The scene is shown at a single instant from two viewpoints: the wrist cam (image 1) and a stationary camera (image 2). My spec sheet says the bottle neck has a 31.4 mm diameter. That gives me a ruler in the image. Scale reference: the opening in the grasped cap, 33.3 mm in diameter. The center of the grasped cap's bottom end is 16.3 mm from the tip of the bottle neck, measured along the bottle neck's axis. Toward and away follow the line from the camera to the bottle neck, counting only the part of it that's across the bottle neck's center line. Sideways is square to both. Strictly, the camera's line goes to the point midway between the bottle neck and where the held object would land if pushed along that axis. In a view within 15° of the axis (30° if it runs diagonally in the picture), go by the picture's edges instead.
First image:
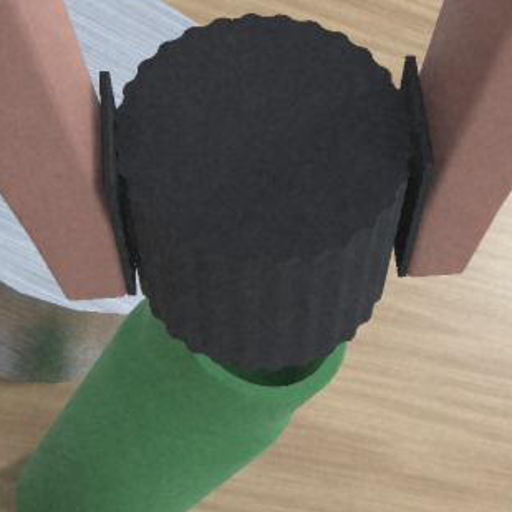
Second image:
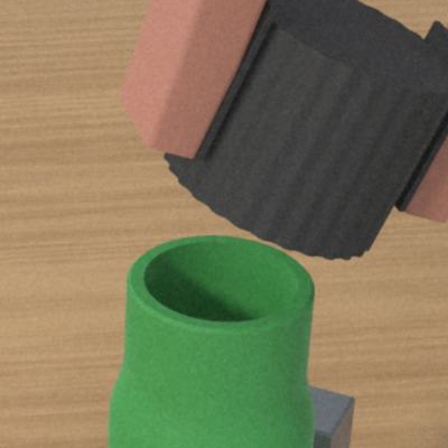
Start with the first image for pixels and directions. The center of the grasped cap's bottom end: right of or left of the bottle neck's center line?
Left
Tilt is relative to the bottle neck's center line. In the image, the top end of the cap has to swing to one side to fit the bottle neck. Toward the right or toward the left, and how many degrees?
Toward the right, 18.3°
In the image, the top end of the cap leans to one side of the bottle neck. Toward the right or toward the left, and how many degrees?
Toward the left, 18.3°
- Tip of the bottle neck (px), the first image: (263, 313)
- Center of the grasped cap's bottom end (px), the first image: (262, 257)
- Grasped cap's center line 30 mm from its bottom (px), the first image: (264, 134)
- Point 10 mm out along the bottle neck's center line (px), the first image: (287, 287)
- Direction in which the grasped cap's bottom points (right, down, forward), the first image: [-0.05, 0.40, 0.92]
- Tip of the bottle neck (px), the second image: (220, 280)
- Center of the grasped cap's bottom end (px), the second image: (267, 194)
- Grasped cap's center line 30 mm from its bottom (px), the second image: (350, 35)
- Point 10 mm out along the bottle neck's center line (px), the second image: (224, 228)
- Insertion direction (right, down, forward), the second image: [0.00, 0.87, 0.49]
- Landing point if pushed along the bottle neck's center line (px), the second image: (260, 279)
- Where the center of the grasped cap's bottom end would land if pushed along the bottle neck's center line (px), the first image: (224, 302)
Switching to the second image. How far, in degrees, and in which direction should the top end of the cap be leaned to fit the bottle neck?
21.3° to the left
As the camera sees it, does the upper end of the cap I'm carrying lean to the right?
Yes
